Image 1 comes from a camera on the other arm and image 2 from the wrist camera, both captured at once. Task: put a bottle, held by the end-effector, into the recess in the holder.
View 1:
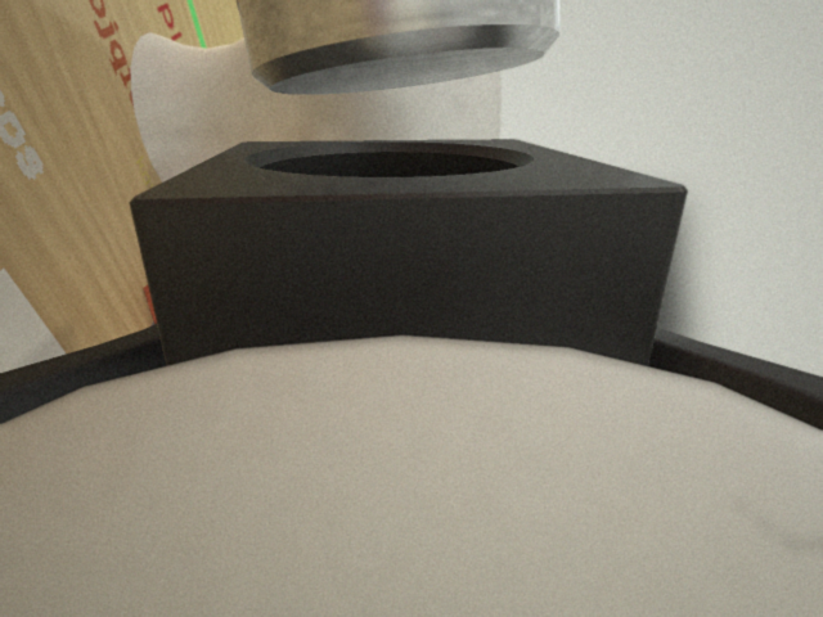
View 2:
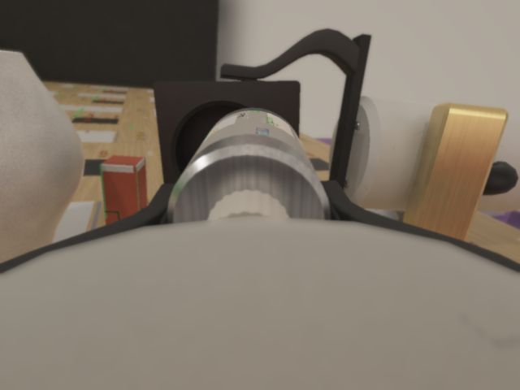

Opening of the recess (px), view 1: [390, 155]
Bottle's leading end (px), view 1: [406, 75]
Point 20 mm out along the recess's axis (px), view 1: [388, 29]
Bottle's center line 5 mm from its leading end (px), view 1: [401, 37]
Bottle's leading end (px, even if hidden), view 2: [253, 156]
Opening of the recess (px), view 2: [223, 155]
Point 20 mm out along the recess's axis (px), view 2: [222, 163]
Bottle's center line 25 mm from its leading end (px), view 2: [251, 175]
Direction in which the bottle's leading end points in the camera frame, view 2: [0.00, -0.40, 0.92]
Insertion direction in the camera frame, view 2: [-0.09, -0.30, 0.95]
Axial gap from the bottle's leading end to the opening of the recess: 13 mm
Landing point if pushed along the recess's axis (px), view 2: [251, 151]
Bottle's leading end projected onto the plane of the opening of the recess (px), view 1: [406, 164]

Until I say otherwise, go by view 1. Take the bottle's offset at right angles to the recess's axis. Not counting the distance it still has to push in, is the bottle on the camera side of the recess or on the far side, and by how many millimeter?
On the camera side, 13 mm.

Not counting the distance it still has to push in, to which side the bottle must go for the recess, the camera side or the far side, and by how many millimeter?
To the far side, 13 mm.

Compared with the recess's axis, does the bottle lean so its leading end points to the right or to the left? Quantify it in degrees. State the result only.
7° right

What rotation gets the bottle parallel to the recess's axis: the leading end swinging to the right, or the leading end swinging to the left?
Left

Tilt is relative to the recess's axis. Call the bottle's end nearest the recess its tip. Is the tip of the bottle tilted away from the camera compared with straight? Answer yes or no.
no

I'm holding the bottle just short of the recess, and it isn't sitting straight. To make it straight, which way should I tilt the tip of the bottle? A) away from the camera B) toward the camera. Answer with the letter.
A

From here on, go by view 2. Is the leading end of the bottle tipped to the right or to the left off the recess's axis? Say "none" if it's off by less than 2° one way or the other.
Right

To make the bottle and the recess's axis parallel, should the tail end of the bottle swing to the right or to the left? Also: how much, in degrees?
5° right
